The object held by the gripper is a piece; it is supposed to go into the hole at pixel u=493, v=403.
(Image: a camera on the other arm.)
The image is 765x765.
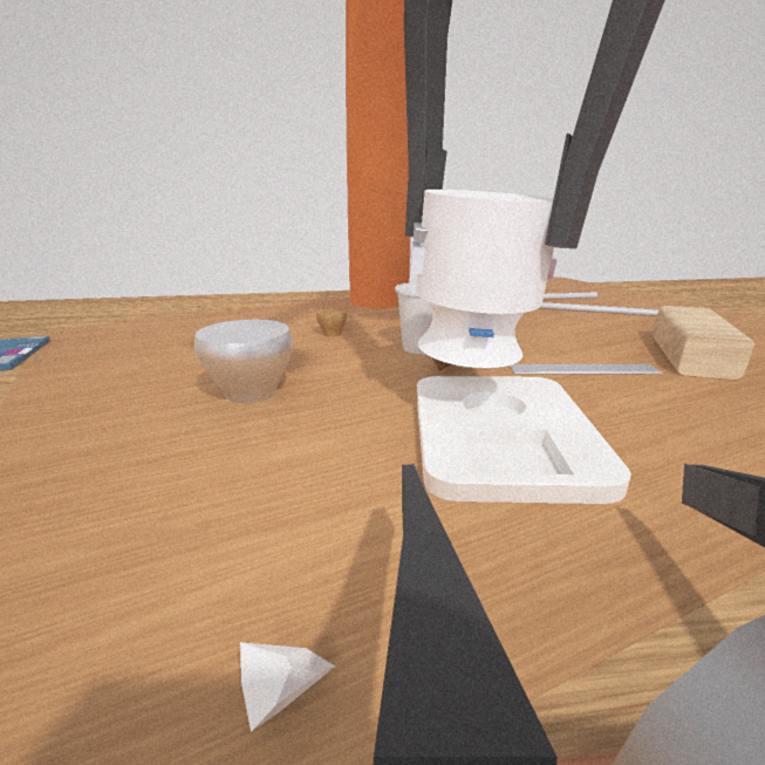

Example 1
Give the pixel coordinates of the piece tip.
(467,361)

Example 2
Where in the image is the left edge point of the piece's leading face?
(448,358)

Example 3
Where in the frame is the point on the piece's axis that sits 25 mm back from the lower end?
(475,312)

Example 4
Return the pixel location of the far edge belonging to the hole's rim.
(494,392)

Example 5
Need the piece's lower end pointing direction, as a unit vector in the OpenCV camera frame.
[-0.06, 0.88, 0.48]

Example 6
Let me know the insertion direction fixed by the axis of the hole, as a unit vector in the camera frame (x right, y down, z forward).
[0.01, 0.90, 0.44]

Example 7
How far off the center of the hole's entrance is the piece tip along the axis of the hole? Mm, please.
19.0 mm

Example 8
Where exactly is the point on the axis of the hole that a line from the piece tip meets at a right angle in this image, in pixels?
(497,367)

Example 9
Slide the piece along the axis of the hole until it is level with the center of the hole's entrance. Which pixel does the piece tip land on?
(464,396)

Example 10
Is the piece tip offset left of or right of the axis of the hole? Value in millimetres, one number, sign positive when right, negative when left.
-14.8

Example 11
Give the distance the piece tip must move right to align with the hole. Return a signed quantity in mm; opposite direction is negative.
14.8

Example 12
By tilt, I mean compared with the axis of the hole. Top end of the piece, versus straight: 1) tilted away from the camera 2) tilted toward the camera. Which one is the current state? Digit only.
2

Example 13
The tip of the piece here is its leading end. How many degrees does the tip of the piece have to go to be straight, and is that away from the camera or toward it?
2°, toward the camera

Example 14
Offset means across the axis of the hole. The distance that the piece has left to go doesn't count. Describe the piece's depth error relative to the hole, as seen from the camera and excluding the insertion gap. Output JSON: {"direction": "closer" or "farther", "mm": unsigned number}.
{"direction": "farther", "mm": 6.7}

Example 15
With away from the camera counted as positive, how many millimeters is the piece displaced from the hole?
6.7 mm
